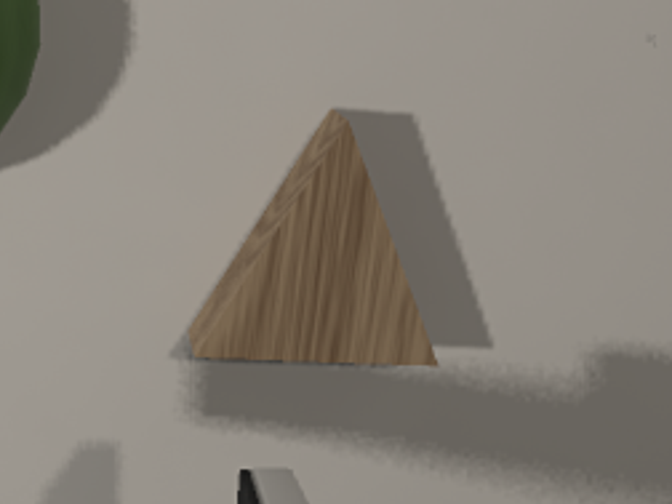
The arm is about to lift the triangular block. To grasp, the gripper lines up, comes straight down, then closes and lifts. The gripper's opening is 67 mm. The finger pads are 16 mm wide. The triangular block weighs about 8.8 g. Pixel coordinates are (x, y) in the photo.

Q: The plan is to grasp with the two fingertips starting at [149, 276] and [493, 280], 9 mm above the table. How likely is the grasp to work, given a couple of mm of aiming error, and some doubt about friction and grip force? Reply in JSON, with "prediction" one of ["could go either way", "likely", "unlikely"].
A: {"prediction": "could go either way"}
